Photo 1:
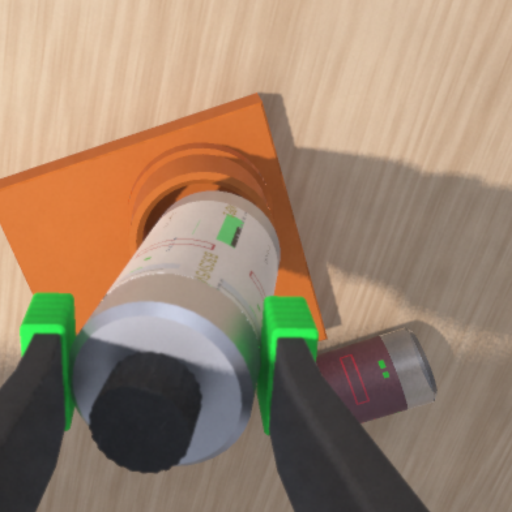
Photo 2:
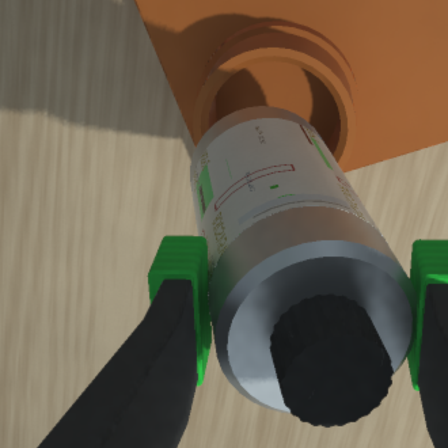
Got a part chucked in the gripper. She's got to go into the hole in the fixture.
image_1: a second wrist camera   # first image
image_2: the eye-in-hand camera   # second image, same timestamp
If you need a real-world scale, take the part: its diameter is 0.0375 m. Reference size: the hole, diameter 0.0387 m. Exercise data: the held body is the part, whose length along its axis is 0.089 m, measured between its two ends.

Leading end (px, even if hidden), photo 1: (215, 250)
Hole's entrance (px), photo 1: (202, 242)
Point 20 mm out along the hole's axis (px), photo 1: (204, 268)
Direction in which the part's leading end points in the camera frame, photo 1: [0.25, -0.38, 0.89]
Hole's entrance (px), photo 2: (274, 129)
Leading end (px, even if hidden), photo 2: (259, 170)
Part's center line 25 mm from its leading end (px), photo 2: (274, 210)
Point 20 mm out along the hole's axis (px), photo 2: (270, 153)
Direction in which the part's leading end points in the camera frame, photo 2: [-0.18, -0.43, 0.89]
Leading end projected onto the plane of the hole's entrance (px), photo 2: (263, 146)
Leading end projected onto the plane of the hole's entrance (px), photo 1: (212, 227)
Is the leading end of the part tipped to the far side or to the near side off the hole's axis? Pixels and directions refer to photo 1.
Far side
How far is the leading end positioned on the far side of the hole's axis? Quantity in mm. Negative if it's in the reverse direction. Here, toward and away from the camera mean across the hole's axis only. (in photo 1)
-4.9
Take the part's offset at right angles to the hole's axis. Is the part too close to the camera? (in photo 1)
Yes.
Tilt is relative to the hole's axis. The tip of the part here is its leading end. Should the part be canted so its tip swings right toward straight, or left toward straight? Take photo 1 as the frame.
Left
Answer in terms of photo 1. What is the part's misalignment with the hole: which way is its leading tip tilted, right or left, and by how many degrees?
Right, 12 degrees
